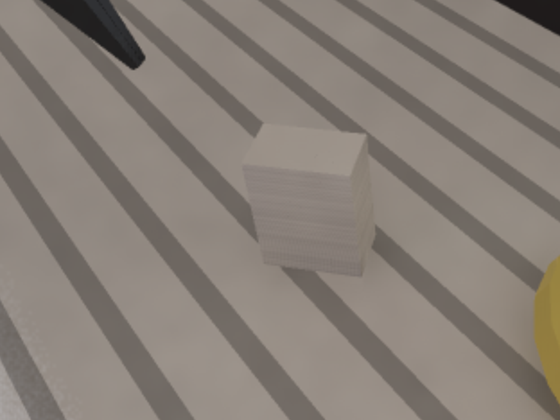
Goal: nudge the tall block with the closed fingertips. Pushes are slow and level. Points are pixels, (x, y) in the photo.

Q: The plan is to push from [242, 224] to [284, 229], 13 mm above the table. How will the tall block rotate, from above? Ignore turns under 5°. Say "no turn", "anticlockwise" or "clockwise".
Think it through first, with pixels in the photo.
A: In the photo, it goes mostly right.
The center of mass is at [313, 201]. Projected to the push's height, it's at [318, 233].
The push's line passes through the center of mass.
Pushing right, through the center of mass, slides it with almost no turn.
Answer: no turn
